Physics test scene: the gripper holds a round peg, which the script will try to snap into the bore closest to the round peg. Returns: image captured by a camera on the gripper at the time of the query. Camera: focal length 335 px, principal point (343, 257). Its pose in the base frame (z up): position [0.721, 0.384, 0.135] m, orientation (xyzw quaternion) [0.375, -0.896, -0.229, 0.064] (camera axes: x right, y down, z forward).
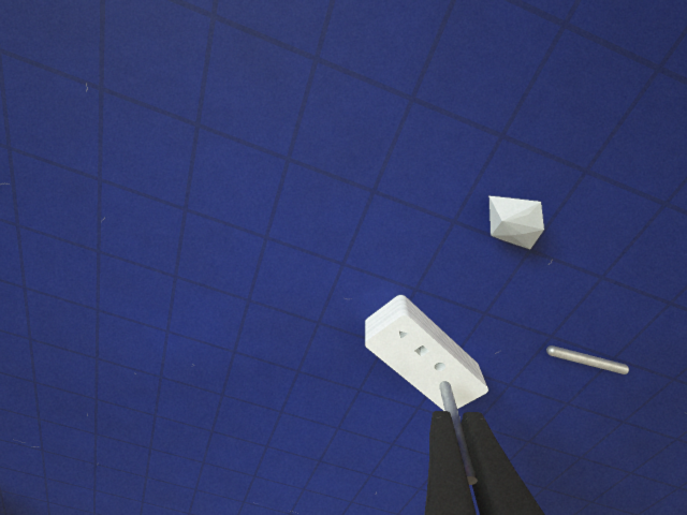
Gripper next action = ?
It's lined up and straight, so push it straight in.
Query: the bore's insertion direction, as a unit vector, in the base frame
[0.00, 0.00, -1.00]
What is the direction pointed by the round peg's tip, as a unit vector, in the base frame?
[-0.01, 0.00, -1.00]
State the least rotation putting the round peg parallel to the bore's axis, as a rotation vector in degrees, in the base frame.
[0, 0, 0]
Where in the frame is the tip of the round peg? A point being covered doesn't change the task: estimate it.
(444, 382)
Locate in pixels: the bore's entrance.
(439, 366)
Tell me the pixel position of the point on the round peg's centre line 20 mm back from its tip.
(454, 422)
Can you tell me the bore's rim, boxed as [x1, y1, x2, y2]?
[434, 362, 445, 370]
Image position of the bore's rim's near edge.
(438, 362)
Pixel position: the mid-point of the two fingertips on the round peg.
(454, 422)
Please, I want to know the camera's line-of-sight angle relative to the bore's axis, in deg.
46
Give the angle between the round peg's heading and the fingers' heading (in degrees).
0
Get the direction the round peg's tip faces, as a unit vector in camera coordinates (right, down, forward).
[0.06, -0.46, 0.89]
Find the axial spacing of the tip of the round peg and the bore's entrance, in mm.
10
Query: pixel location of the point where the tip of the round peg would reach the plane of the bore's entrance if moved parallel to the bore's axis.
(439, 366)
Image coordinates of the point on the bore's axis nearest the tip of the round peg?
(444, 382)
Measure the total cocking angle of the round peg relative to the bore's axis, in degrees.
0
